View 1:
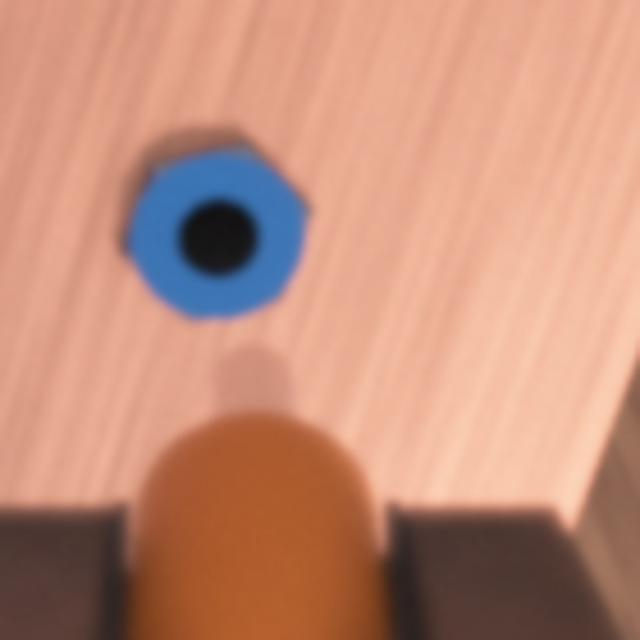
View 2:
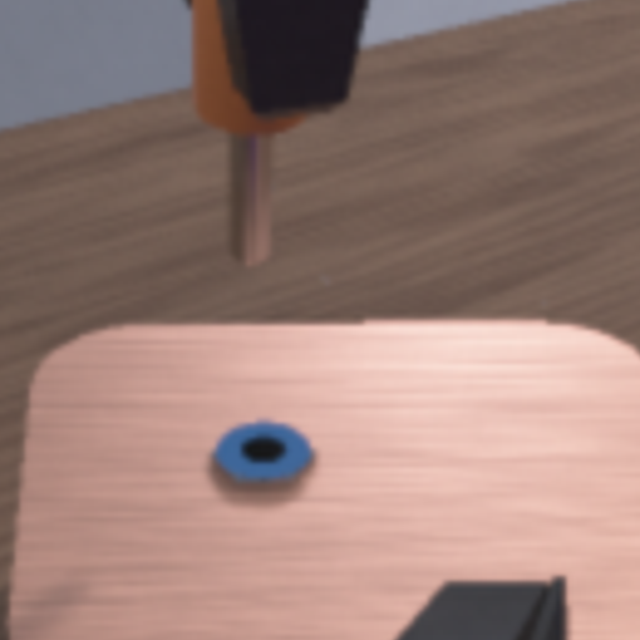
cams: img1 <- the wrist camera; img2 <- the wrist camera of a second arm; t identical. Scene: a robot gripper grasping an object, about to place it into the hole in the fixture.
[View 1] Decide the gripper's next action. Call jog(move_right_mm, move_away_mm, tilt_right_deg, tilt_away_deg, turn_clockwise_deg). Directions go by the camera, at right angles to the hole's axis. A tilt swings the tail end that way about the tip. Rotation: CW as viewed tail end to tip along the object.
jog(-0.2, 1.1, 4, 1, 0)
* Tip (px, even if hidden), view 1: (252, 377)
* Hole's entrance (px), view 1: (218, 237)
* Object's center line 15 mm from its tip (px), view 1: (255, 497)
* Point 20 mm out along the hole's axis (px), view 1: (246, 363)
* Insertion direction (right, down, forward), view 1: [-0.07, -0.35, 0.93]
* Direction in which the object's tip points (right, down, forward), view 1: [0.00, -0.35, 0.94]
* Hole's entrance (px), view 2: (263, 450)
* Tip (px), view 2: (250, 256)
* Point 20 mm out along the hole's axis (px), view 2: (261, 294)
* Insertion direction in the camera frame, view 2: [-0.15, 0.78, 0.61]
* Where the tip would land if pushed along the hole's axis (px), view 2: (254, 452)
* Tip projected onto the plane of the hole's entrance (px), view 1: (217, 219)
